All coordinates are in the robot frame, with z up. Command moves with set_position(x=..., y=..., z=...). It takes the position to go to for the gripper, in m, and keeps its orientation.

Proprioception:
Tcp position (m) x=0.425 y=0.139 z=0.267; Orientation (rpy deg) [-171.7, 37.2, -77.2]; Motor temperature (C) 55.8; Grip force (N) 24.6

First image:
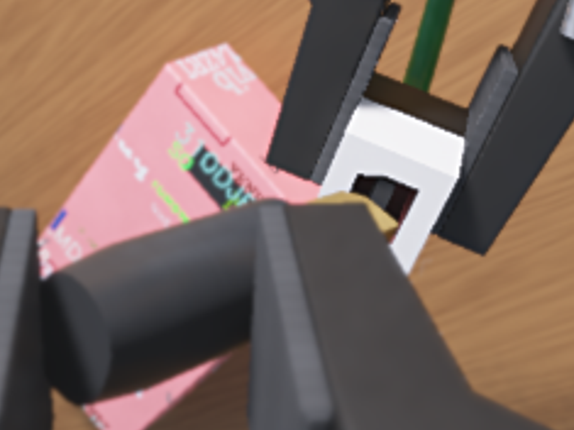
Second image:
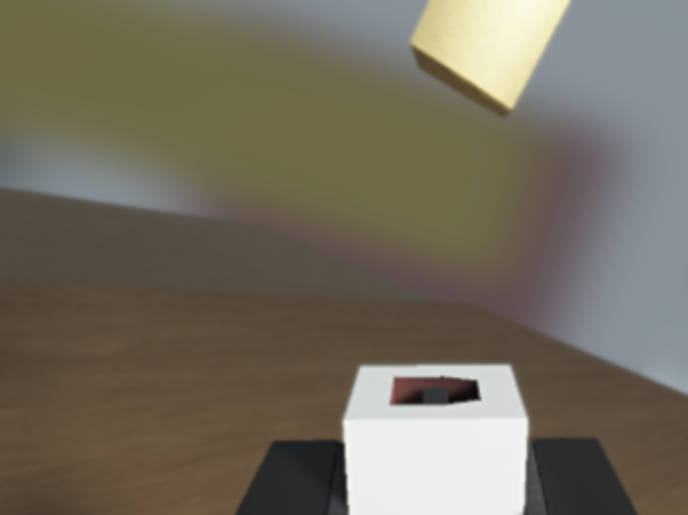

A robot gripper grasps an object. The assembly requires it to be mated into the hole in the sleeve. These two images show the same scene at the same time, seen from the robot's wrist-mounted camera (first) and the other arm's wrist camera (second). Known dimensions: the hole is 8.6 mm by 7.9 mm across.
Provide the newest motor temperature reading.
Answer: 55.8 C
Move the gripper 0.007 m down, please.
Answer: set_position(x=0.425, y=0.139, z=0.260)
